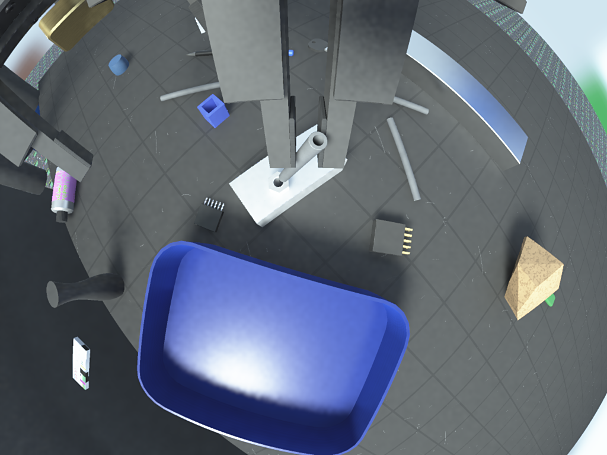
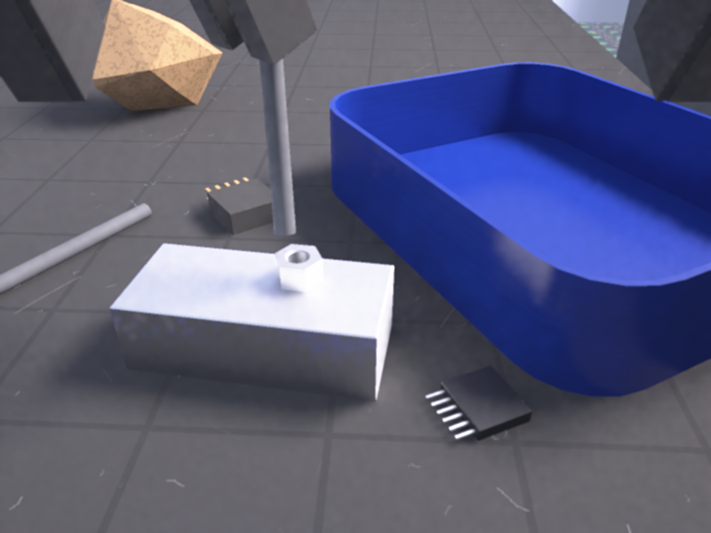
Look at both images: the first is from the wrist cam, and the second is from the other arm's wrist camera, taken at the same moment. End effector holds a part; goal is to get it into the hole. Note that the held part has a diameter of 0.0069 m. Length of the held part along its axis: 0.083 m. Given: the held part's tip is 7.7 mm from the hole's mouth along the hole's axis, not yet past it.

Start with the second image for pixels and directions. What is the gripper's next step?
Tilt the part's back end 15 degrees towards the camera, pivoting on its leading end. Shift the part 3.6 mm right and 2.8 mm towards the camera. Then slide it straight in.
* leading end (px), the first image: [283, 177]
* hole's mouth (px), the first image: [278, 182]
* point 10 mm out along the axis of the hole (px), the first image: [276, 177]
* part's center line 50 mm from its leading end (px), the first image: [298, 161]
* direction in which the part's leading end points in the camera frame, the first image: [-0.21, -0.07, 0.98]
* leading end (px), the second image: [285, 232]
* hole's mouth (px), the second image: [297, 256]
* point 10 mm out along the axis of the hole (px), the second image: [296, 230]
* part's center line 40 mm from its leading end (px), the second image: [274, 105]
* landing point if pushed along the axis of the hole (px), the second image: [286, 252]
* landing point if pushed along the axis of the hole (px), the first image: [284, 180]
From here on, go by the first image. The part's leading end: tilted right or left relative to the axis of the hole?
left
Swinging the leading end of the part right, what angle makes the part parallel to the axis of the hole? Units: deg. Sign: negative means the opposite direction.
9
